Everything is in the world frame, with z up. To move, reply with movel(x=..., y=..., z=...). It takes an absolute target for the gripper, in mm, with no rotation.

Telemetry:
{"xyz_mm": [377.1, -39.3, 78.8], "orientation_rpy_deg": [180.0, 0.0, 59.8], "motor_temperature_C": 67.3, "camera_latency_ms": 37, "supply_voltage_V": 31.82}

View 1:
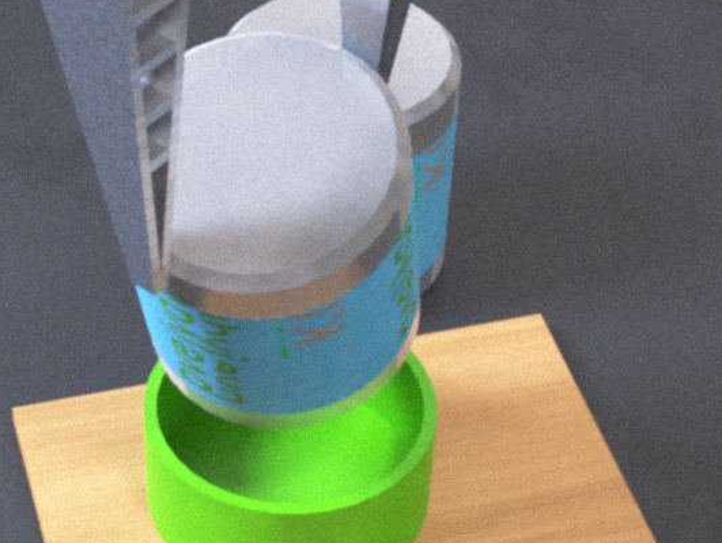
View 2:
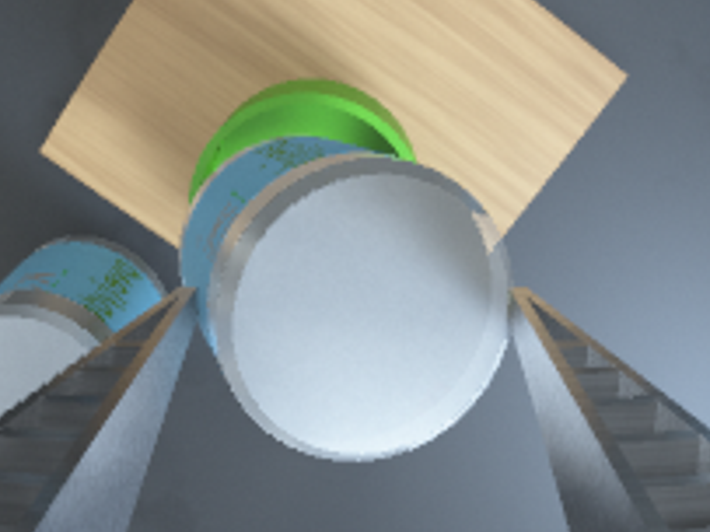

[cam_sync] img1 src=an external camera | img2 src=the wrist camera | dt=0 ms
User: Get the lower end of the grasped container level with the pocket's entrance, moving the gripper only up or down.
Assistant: movel(x=377.1, y=-39.3, z=59.6)
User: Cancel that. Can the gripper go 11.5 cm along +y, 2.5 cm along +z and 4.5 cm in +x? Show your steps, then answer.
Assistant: Now at [377.1, -39.3, 78.8]
Move by [45.0, 115.0, 25.0]
x: 377.1 + 45.0 = 422.1
y: -39.3 + 115.0 = 75.7
z: 78.8 + 25.0 = 103.8
Answer: movel(x=422.1, y=75.7, z=103.8)
